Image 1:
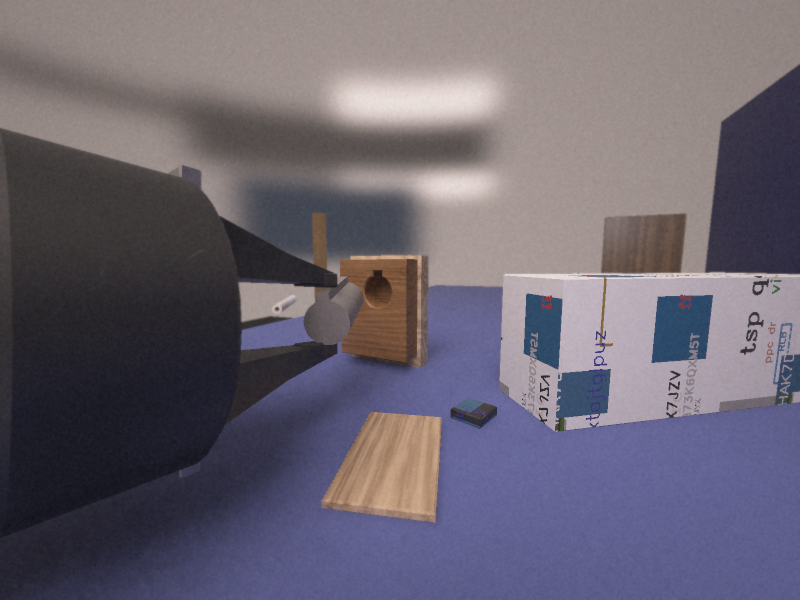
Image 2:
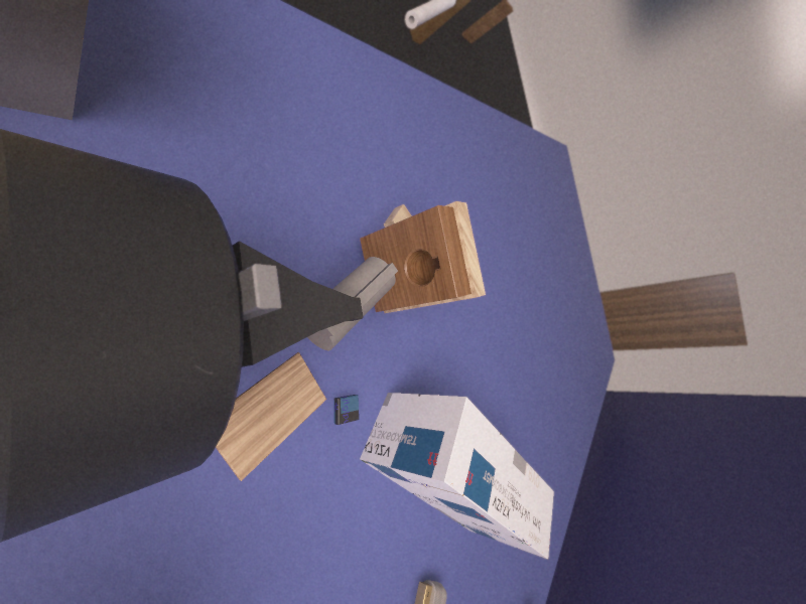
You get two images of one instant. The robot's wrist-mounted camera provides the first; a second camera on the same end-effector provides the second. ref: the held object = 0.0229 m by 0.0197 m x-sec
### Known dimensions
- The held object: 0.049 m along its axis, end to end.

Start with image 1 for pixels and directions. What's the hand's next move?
Swing the held object's rear end 10° toward the top of the picture and 27° to the far side, pivoting on its tip. Twist it 4° clockwise, as seen from its rear end. Shift the held object 1.3 mm toward the top of the picture. Then push it straight in.
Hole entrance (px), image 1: [377, 292]
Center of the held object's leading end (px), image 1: [346, 298]
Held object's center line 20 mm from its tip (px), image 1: [339, 307]
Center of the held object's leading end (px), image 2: [379, 272]
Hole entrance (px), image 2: [419, 268]
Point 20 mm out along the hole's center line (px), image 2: [397, 270]
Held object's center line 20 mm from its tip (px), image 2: [356, 295]
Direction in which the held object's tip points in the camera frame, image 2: [0.54, -0.60, 0.59]
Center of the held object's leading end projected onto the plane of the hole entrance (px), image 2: [417, 268]
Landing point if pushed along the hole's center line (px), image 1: [377, 294]

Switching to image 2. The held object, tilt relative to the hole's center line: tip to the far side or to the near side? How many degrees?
3° to the near side

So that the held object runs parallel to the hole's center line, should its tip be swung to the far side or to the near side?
Far side

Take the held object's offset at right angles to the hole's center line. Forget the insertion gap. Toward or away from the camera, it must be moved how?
Toward the camera

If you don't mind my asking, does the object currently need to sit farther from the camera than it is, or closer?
closer
